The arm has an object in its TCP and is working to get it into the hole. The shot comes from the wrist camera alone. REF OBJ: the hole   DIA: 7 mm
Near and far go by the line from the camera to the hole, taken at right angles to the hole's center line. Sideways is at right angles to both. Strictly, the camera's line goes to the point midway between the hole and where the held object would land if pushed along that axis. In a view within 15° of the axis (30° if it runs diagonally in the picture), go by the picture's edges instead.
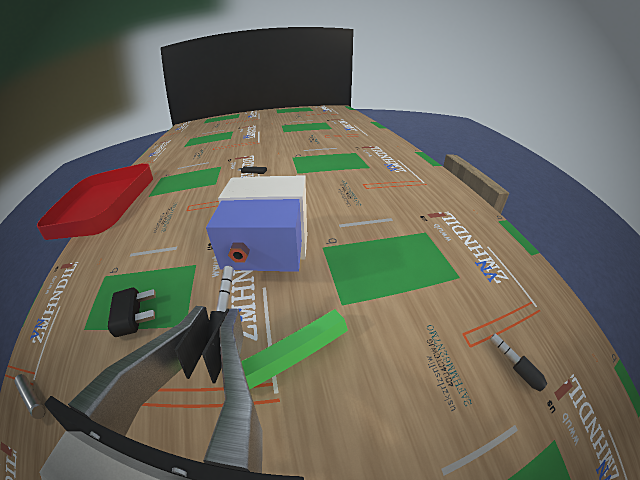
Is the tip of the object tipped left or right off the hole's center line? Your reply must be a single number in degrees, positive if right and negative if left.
-8
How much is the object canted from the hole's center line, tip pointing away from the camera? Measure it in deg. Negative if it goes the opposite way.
-15
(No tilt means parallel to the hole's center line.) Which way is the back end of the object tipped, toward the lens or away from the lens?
Away from the lens
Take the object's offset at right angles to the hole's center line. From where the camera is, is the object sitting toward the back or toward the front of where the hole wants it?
front
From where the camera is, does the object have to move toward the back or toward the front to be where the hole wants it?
back
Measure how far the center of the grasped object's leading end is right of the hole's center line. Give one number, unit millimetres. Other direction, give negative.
-2.8
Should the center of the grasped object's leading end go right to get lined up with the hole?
Yes
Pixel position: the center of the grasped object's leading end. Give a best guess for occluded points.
(229, 267)
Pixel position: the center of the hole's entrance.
(237, 255)
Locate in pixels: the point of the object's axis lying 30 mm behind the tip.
(221, 314)
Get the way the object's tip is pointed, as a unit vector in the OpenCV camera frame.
[0.00, -0.83, 0.56]
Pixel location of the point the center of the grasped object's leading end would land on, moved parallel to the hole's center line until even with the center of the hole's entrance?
(235, 248)
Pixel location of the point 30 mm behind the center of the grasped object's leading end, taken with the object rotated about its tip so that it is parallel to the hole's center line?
(215, 307)
